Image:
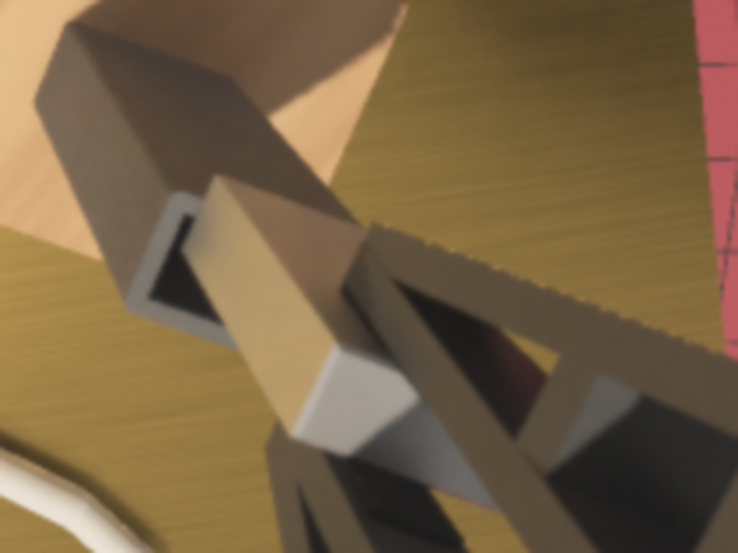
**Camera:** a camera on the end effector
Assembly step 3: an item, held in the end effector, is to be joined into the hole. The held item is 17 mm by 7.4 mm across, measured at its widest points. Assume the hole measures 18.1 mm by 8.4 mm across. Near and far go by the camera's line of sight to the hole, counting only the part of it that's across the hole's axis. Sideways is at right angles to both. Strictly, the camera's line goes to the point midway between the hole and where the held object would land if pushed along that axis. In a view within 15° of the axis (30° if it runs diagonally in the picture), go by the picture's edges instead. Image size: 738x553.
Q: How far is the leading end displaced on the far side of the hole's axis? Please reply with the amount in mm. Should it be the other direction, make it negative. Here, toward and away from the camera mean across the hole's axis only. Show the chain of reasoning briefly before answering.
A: Leading end at (291, 244), hole at (264, 291)
Gap along the axis ≈ 0.2 mm
Pushed straight in, it lands at (290, 243)
Its miss has a component of 26.7 px toward the camera
Scale that way ≈ 11.08 px/mm
Offset = 26.7 / 11.08 = 2.4 mm
Answer: -2.4

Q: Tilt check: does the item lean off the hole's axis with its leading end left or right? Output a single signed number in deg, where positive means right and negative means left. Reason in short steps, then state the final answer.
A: Leading end at (291, 244)
20 mm back along its center line: (384, 369)
If it were straight, that would be at (384, 369)
The difference has a component of 0.0 px right
At about 14.15 px/mm, that's 0.0 / 14.15 = 0.0 mm
Its back end leans asin(0.0 / 20) = 0° that way
Answer: 0

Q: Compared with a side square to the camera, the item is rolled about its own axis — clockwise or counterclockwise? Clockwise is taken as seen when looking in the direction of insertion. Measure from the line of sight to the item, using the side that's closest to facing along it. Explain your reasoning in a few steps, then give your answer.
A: Across its leading end, its midline runs from (273, 282) to (308, 206)
Square to the camera, that would run from (254, 268) to (327, 220)
So it's rolled about 32° counterclockwise
Answer: Counterclockwise
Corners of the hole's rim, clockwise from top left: (184, 212), (382, 283), (343, 368), (146, 298)
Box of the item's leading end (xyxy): [180, 171, 402, 316]
